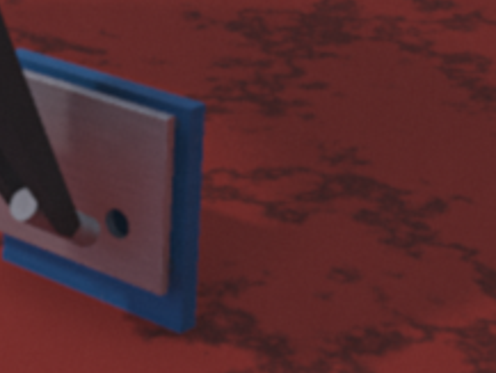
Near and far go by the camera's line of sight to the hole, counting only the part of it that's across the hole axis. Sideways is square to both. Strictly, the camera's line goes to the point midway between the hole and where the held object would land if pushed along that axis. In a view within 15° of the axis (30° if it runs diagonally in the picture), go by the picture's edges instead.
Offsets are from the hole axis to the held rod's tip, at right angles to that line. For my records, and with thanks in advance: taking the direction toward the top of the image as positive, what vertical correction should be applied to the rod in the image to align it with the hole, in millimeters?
-1.2 mm
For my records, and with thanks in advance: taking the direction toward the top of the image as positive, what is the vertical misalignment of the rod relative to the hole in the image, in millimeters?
+1.2 mm
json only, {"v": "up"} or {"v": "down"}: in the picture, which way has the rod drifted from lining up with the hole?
{"v": "up"}
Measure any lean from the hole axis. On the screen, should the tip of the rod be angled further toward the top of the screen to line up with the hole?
Yes
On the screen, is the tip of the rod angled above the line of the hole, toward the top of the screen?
No
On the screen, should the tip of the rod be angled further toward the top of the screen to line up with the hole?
Yes
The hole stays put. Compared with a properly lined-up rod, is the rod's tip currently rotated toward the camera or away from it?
The tip is rotated 18° away from the camera.
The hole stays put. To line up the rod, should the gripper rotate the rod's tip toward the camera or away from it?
Rotate the tip 18° toward the camera.
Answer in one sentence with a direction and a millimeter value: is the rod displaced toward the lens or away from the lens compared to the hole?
It is displaced 8.7 mm toward the lens.
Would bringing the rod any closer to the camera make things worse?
Yes
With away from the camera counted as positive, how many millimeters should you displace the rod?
8.7 mm
